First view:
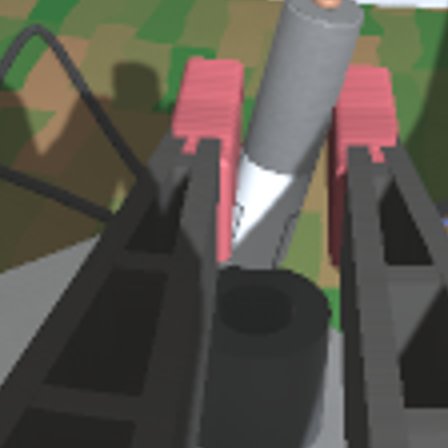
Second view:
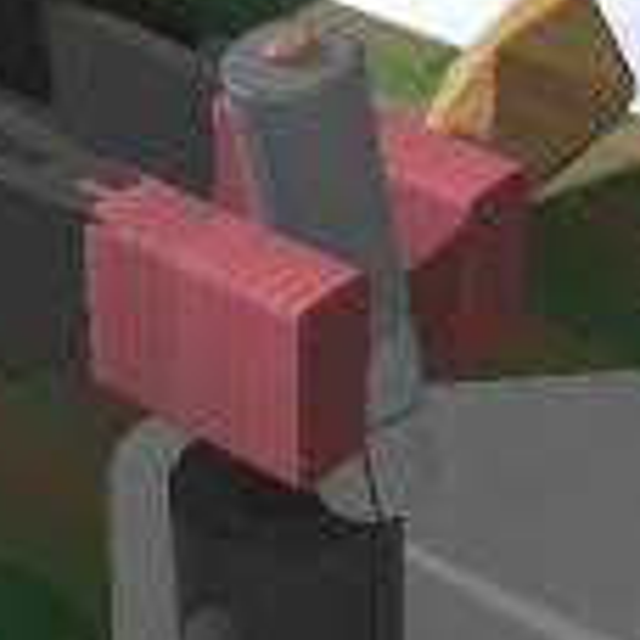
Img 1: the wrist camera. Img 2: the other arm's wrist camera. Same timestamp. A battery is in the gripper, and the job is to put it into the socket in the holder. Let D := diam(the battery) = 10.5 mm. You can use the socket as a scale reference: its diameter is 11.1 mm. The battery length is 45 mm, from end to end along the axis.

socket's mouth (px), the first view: [255, 309]
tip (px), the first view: [250, 248]
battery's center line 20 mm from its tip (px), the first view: [282, 147]
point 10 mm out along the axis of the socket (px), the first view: [257, 259]
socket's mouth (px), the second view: [285, 480]
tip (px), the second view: [377, 478]
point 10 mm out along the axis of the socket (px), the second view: [281, 386]
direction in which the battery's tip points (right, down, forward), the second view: [0.16, 0.78, 0.61]
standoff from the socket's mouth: 3.9 mm
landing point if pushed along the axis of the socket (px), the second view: [378, 514]
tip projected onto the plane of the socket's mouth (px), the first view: [250, 267]
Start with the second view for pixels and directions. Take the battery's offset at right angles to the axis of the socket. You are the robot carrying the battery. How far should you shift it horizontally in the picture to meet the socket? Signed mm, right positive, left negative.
-8.1 mm
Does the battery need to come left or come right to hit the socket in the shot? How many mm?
Left, 8.1 mm
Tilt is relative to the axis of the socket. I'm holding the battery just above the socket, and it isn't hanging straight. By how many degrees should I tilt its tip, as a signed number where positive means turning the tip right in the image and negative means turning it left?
-8°
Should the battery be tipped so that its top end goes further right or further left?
right
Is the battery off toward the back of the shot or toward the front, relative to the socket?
Toward the front
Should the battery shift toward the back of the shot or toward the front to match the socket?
Toward the back
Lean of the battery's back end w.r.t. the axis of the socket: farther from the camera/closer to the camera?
closer
